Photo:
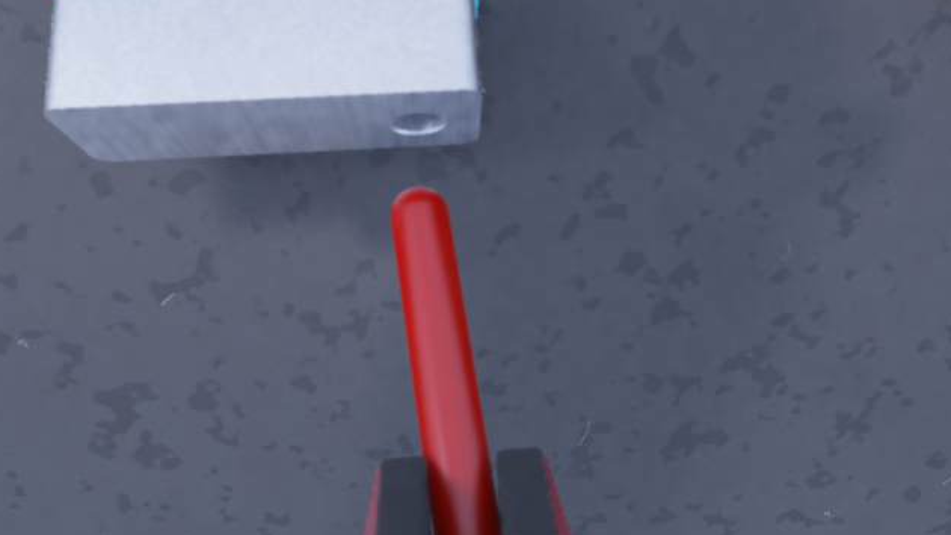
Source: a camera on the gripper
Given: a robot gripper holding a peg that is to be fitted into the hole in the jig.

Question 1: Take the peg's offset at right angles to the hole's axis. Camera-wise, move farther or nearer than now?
Farther
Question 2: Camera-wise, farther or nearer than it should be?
Nearer
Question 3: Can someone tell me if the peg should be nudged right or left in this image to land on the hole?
It should be nudged right.
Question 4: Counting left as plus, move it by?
-1 mm
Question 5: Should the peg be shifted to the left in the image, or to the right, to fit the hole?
It should be shifted to the right.
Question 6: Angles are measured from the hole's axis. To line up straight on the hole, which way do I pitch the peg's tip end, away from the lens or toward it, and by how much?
Toward the lens, 7°
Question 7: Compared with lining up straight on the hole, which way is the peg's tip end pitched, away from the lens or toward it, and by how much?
Away from the lens, 7°
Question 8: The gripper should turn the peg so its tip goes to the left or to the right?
So the tip goes to the right.
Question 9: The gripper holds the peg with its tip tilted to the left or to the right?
The tip is tilted to the left.
